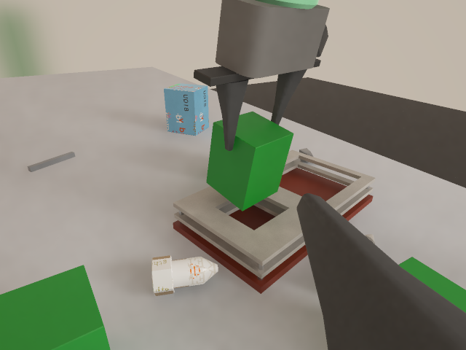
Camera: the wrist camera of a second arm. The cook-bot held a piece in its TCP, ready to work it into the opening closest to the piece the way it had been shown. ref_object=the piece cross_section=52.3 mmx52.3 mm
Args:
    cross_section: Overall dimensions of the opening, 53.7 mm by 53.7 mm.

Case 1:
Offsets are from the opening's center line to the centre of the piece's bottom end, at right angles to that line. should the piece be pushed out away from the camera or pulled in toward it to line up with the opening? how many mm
pulled in toward the camera, 11.6 mm

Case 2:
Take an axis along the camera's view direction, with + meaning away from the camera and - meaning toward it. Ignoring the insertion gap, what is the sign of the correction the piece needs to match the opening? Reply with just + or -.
-

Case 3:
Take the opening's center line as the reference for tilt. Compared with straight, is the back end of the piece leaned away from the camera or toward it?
Toward the camera

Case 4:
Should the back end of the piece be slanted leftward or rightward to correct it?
It should be slanted leftward.

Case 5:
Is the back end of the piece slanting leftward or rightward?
It slants rightward.

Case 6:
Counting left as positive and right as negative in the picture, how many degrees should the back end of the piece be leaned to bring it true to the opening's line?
8°

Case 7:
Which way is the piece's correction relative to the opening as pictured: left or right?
Right

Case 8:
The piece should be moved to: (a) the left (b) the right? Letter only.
b

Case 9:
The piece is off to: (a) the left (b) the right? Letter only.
a
